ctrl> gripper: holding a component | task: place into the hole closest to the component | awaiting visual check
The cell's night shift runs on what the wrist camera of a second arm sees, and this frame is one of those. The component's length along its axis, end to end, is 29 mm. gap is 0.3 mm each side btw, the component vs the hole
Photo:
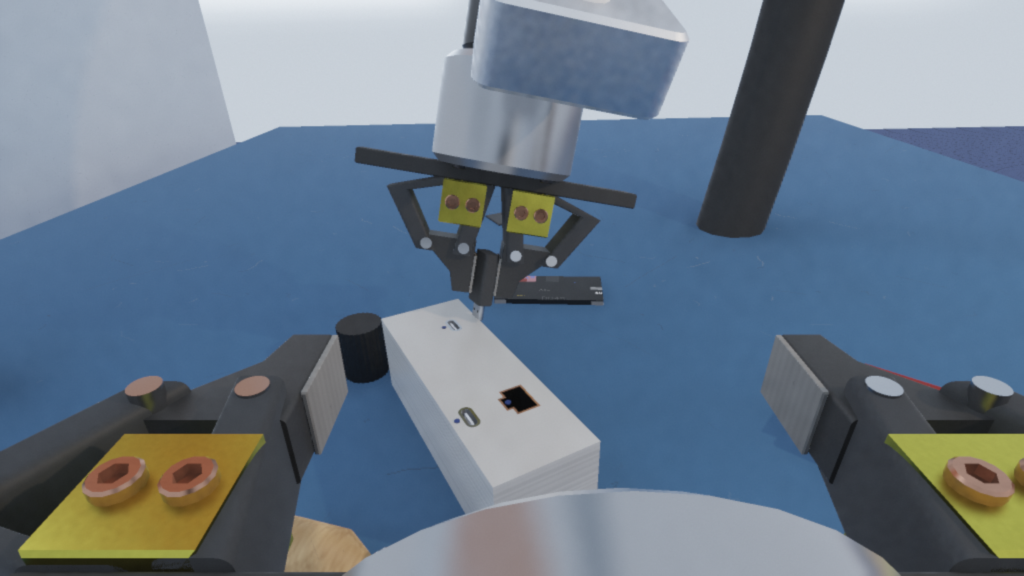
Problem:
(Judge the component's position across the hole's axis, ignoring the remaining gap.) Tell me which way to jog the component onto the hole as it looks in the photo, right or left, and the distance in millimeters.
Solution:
Left, 10 millimeters
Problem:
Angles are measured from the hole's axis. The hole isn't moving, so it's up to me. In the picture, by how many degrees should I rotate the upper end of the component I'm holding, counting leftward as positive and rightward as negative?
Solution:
12.6°
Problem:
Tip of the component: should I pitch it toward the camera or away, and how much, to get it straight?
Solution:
Away, 11.2°
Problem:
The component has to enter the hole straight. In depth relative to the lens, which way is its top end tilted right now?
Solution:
Away from the lens
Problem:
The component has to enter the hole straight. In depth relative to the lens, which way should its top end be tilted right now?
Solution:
Toward the lens
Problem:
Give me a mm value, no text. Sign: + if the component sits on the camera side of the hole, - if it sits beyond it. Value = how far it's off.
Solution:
-3
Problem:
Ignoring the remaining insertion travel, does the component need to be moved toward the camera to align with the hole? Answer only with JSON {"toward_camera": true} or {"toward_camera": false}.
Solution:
{"toward_camera": true}
